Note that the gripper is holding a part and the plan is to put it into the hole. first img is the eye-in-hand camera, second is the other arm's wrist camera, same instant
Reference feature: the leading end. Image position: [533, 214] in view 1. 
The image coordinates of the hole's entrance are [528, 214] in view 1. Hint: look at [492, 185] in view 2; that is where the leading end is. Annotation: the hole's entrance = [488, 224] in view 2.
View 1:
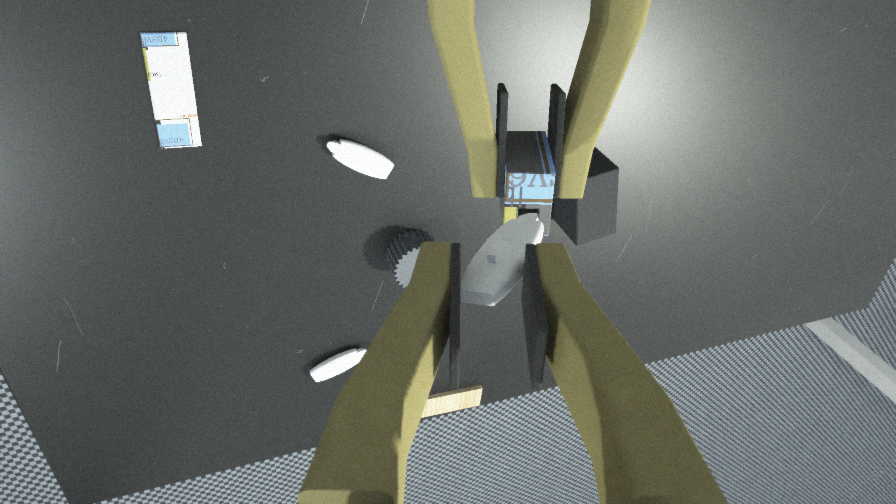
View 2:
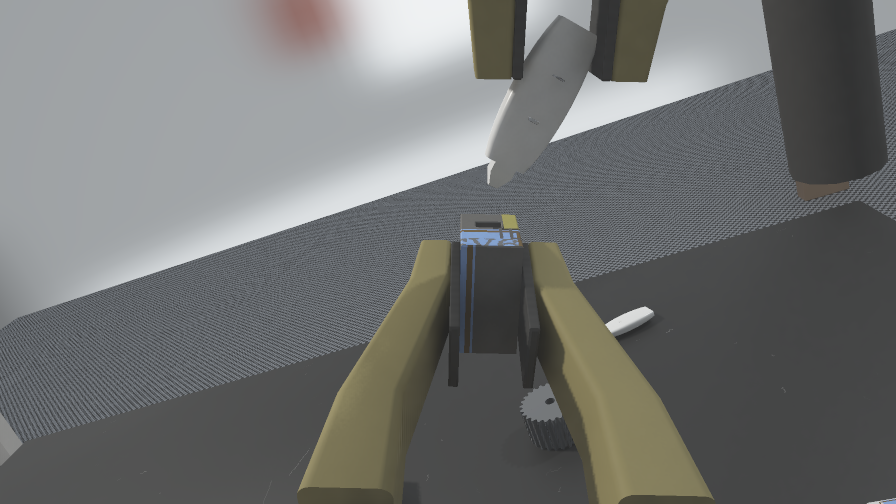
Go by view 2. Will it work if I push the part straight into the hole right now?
Not yet. Tilt the part's back end 25.5° left and 4.4° towards the camera, pivoting on its leading end. Turn it 13.2° clockwise, as seen from its back end. Shift the part 0.6 mm left and 7.9 mm away from the camera. Then guide it straight in.
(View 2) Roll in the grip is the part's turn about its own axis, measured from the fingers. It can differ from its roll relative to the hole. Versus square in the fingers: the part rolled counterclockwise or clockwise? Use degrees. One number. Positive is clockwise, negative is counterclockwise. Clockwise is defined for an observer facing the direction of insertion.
-13.9
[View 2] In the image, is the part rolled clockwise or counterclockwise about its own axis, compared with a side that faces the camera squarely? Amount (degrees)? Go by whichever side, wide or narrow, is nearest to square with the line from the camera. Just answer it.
Counterclockwise, 23.1°
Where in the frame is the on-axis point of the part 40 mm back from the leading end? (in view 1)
[478, 294]
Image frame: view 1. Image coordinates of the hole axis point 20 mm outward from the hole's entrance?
[534, 249]
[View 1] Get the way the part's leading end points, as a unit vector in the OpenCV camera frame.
[0.45, -0.55, 0.70]
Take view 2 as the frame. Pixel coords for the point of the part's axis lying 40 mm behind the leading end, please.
[575, 32]
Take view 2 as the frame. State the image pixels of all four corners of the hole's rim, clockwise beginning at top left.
[475, 221], [500, 222], [501, 227], [475, 226]
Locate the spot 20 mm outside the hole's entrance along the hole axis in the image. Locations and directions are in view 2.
[491, 150]
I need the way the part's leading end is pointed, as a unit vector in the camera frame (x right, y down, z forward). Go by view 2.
[-0.45, 0.84, 0.31]
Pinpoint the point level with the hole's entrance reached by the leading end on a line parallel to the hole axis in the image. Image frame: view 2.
[490, 235]
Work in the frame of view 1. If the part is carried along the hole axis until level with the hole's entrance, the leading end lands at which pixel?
[529, 192]
